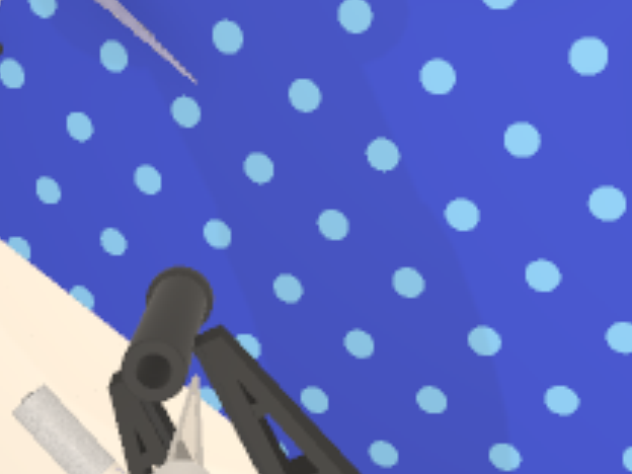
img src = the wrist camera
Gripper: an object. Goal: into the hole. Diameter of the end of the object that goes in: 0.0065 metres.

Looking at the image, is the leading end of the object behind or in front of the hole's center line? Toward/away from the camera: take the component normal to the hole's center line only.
in front
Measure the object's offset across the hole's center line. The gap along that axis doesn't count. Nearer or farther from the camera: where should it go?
farther
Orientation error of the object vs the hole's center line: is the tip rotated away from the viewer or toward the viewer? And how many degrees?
away, 2°
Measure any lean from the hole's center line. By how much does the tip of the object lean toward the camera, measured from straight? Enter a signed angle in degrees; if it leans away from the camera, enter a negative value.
-2°
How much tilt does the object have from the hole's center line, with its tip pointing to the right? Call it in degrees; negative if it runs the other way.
-2
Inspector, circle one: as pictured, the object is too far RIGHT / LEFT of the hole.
Right
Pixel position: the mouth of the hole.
(153, 371)
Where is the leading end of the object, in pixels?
(195, 378)
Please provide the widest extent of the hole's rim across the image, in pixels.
37 px
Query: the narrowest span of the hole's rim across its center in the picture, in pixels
35 px
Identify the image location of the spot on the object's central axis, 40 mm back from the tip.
(185, 456)
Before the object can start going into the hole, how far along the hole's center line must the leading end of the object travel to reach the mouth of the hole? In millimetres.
6.9 mm
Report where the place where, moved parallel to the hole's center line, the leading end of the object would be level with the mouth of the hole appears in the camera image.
(198, 367)
